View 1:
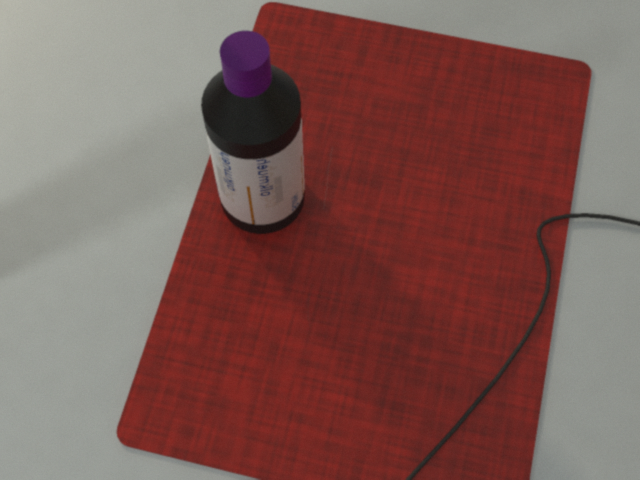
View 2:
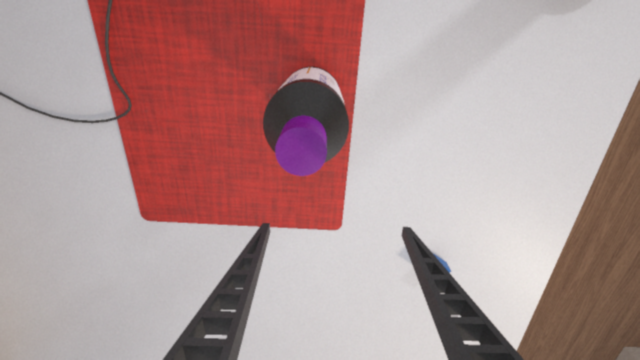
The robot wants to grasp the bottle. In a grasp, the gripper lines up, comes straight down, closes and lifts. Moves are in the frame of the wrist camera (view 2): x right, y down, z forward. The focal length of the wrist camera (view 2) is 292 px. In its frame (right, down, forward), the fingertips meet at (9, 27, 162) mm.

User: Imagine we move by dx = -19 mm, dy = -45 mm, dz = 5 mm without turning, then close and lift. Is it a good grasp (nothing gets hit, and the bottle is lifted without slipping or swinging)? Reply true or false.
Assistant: true
